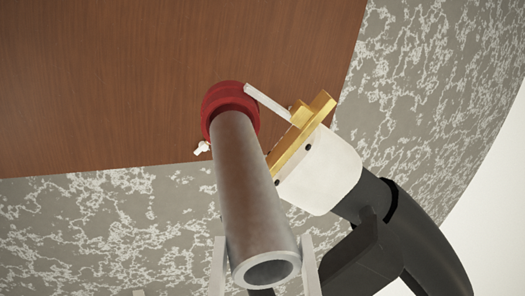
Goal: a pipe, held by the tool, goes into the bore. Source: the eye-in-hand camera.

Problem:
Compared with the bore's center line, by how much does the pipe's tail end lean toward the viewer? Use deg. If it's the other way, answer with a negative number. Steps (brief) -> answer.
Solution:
Tip at (231, 129)
50 mm back along its center line: (245, 185)
If it were straight, that would be at (233, 178)
The difference has a component of 8.9 px away from the viewer
At about 1.74 px/mm, that's 8.9 / 1.74 = 5.1 mm
Its tail end leans asin(5.1 / 50) = 6° that way, so its tip points toward the viewer
Answer: -6
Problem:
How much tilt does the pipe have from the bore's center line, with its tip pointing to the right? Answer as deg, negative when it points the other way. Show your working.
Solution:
Tip at (231, 129)
50 mm back along its center line: (245, 185)
If it were straight, that would be at (233, 178)
The difference has a component of 11.1 px to the right
At about 2.16 px/mm, that's 11.1 / 2.16 = 5.1 mm
Its tail end leans asin(5.1 / 50) = 6° that way, so its tip points to the left
Answer: -6
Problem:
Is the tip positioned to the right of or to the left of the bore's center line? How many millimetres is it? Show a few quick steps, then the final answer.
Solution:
Tip at (231, 129), bore at (230, 125)
Gap along the axis ≈ 6.9 mm
Pushed straight in, it lands at (230, 125)
Its miss has a component of 0.2 px to the right
Scale that way ≈ 1.59 px/mm
Offset = 0.2 / 1.59 = 0.1 mm
Answer: 0.1 mm right
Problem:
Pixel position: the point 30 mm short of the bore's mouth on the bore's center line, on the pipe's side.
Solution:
(231, 149)
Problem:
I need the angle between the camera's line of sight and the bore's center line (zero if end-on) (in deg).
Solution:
25
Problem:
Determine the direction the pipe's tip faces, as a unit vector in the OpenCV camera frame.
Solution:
[-0.22, -0.57, 0.79]
